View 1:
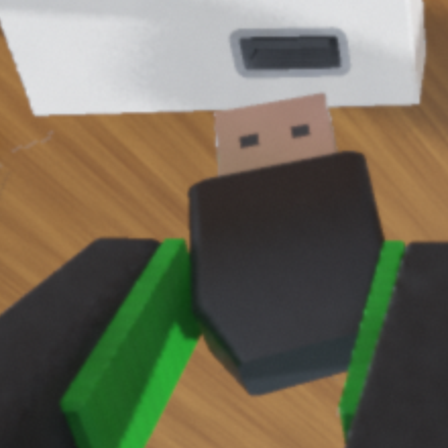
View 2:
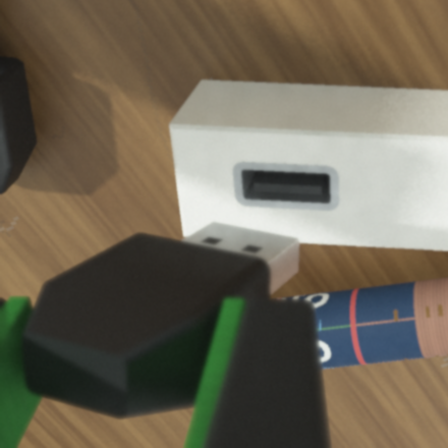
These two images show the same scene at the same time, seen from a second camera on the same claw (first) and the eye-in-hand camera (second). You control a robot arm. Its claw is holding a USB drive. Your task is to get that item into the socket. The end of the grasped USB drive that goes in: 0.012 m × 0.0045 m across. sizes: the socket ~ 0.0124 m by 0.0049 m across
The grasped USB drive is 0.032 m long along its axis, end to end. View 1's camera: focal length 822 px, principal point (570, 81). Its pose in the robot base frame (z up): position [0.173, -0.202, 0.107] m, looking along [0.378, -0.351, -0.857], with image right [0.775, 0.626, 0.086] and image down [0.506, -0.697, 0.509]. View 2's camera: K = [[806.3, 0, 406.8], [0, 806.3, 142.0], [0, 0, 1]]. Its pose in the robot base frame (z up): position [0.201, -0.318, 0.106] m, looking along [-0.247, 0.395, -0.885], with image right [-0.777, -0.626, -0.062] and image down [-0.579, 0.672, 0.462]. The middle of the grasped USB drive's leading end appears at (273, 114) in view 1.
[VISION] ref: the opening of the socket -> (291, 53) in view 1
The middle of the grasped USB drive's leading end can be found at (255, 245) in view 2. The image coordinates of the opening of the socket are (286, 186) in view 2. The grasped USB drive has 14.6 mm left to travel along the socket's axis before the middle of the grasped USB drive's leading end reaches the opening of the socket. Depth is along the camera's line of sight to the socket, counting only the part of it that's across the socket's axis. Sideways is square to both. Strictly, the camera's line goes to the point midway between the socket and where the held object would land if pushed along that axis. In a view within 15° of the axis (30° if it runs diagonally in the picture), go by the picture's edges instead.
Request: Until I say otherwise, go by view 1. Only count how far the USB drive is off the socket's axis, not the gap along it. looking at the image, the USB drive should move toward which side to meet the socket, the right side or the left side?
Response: the left side
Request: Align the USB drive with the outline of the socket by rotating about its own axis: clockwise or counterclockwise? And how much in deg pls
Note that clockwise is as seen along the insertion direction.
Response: 0°
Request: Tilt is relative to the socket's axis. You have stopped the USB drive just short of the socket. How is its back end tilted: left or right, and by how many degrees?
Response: Right, 19°
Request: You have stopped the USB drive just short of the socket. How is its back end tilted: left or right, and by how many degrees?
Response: Right, 19°
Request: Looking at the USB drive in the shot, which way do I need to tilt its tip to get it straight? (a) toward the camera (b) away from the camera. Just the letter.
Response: b
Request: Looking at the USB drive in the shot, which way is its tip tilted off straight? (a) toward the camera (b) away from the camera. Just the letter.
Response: a
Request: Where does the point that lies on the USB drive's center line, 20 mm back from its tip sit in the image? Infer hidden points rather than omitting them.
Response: (292, 254)
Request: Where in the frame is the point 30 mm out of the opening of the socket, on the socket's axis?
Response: (228, 199)
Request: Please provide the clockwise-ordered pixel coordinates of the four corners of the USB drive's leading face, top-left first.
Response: (213, 110), (325, 90), (329, 118), (222, 138)
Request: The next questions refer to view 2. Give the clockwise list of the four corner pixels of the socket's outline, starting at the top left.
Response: (240, 168), (330, 173), (330, 203), (243, 199)
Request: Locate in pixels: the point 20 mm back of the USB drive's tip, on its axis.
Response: (157, 315)
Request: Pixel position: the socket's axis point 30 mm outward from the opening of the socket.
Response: (231, 330)
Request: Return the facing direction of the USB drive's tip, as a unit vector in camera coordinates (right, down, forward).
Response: [0.32, -0.23, 0.92]
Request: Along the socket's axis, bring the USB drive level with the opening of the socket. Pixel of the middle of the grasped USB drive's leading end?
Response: (279, 185)
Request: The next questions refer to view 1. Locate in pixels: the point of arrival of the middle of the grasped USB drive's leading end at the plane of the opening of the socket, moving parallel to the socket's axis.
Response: (298, 53)
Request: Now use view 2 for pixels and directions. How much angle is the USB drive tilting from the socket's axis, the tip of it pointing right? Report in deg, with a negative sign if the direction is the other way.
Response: 19
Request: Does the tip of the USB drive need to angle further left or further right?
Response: Further left
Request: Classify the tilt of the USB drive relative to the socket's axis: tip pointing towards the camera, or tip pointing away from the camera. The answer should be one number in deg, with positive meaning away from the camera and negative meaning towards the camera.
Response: 7
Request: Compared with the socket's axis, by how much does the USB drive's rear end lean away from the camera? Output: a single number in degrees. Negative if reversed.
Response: -7
